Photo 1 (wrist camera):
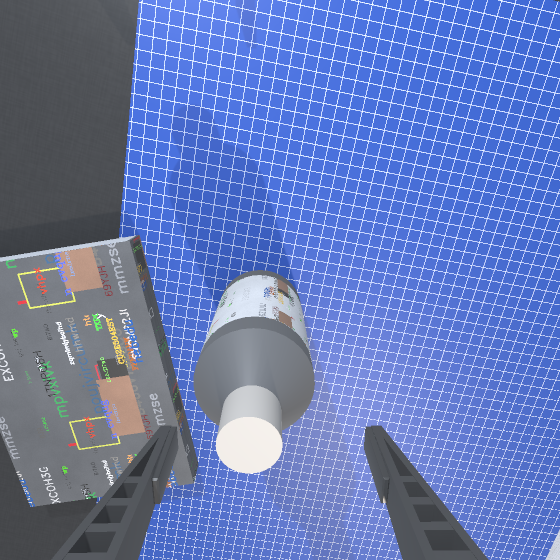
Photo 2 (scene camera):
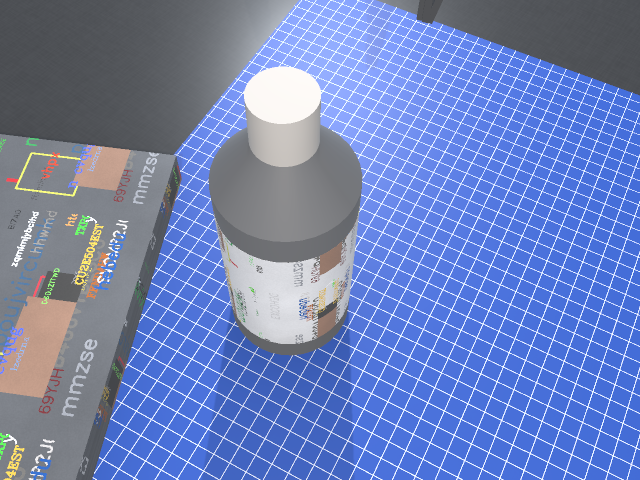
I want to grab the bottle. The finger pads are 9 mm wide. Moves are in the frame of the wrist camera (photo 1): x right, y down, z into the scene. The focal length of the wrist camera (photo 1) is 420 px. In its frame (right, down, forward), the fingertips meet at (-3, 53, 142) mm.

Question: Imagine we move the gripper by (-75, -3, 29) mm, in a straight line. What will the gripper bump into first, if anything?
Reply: Nothing
